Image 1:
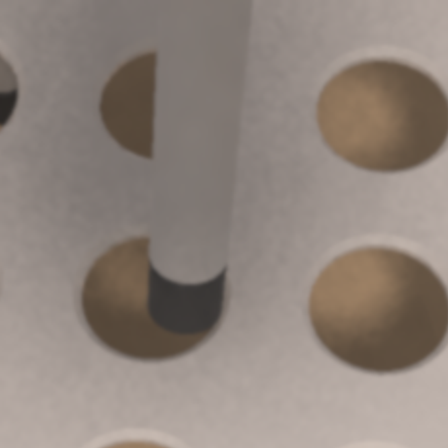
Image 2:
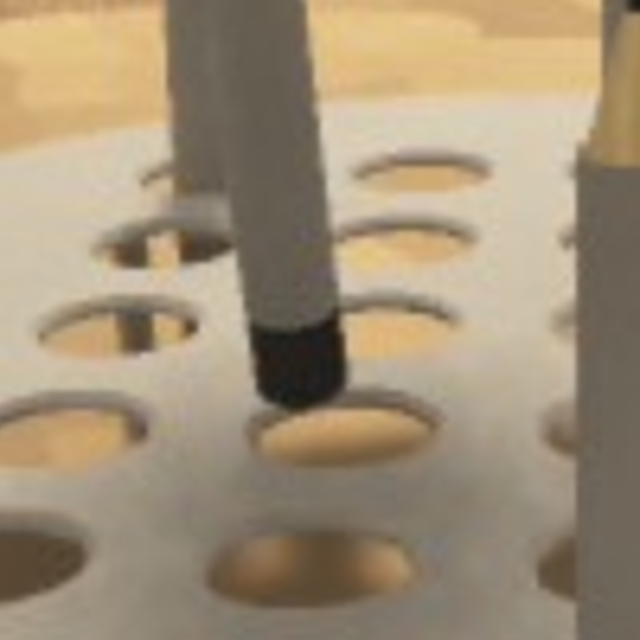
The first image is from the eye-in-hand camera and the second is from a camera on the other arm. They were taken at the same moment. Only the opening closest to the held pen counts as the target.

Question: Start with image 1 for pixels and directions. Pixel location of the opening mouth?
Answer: [151, 291]
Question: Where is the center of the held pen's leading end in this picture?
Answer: [184, 311]
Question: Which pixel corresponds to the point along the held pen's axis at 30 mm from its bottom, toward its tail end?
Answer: [199, 101]
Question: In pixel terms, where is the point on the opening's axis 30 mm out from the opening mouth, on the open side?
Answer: [144, 135]
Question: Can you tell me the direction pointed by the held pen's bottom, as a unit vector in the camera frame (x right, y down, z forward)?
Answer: [-0.04, 0.54, 0.84]
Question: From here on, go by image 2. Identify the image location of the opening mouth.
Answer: [344, 425]
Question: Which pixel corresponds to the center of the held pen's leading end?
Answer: [303, 389]
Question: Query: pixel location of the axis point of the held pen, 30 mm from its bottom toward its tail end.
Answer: [264, 90]
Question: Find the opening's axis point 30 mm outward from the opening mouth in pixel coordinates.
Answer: [330, 94]
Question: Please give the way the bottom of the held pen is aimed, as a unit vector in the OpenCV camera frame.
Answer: [0.00, 0.75, 0.66]
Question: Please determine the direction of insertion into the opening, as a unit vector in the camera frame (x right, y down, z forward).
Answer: [-0.03, 0.88, 0.47]
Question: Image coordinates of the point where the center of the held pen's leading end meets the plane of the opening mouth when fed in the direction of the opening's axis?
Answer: [304, 410]
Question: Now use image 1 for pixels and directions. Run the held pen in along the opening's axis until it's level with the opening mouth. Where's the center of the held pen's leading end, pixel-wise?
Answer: [184, 320]
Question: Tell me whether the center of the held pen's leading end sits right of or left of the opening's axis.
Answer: Right
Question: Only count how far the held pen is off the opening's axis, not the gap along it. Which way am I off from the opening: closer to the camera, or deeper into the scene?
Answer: Closer to the camera.
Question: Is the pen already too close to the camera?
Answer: Yes
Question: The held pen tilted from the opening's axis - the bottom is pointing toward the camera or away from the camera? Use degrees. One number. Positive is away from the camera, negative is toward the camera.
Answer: -12.6
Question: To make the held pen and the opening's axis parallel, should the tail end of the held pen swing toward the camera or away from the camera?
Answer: Toward
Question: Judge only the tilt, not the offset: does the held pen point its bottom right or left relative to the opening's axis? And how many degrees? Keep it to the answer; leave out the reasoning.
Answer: Left, 3.3 degrees
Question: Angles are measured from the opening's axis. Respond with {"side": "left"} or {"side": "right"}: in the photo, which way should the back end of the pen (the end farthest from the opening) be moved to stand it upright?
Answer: {"side": "left"}
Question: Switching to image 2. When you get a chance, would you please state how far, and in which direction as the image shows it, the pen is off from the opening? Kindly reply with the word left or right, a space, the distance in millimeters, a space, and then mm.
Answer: left 3.4 mm
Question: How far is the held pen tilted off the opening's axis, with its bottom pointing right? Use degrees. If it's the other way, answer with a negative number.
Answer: 3.9
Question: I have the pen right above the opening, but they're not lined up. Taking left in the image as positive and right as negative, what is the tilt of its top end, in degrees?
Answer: 3.9°
